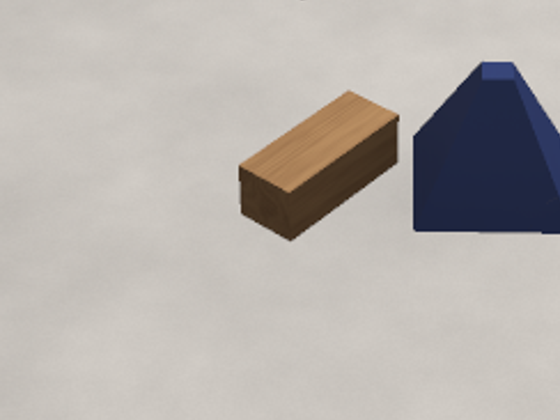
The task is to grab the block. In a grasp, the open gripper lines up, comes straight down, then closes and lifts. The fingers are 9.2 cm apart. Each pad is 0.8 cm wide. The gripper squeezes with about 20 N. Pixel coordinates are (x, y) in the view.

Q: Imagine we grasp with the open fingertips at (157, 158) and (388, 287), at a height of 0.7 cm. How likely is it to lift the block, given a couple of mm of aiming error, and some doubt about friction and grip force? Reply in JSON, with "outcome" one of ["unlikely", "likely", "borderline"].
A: {"outcome": "borderline"}
